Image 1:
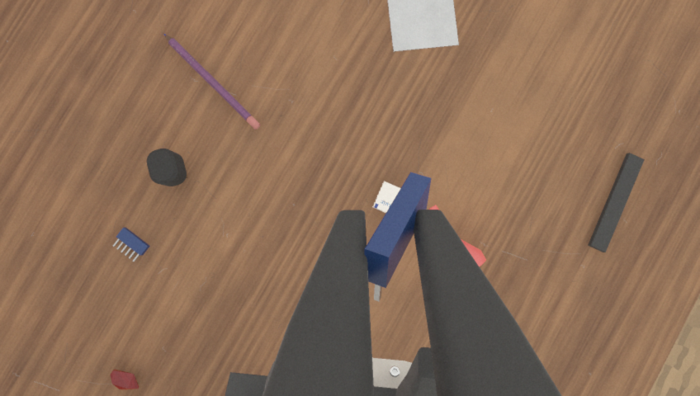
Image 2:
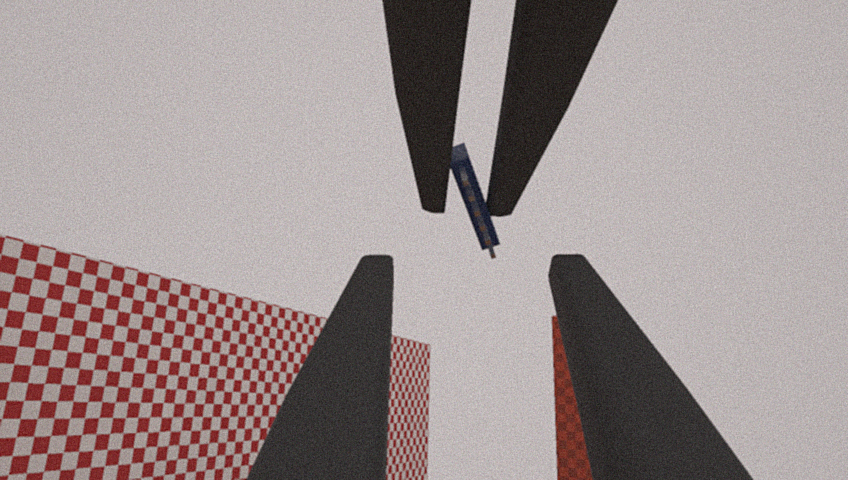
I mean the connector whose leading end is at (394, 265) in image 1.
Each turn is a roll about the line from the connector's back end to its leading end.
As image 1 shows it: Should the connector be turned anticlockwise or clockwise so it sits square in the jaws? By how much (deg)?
anticlockwise, 25.7°
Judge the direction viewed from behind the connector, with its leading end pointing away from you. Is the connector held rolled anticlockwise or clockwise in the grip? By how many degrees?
clockwise, 25.7°
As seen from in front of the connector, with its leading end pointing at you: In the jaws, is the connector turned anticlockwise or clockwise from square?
anticlockwise
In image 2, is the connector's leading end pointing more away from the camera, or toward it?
toward
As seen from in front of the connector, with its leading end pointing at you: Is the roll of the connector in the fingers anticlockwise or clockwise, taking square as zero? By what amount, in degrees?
anticlockwise, 25.7°
